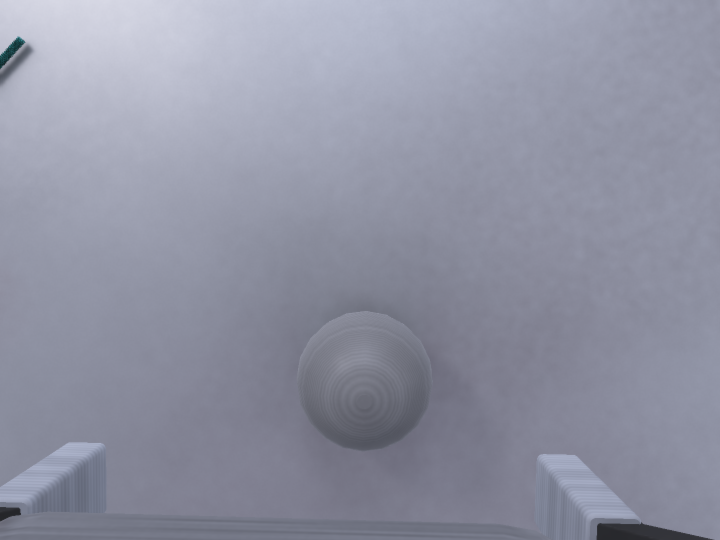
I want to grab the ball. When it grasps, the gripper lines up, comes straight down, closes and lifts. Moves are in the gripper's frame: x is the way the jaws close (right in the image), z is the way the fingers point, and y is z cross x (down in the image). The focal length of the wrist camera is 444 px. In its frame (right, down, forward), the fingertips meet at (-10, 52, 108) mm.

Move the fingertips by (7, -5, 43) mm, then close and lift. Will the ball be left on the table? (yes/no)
no

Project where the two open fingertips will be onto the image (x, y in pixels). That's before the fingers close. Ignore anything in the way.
(201, 399) and (508, 406)

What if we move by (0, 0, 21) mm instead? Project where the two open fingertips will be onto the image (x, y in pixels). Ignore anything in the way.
(149, 440) and (508, 449)
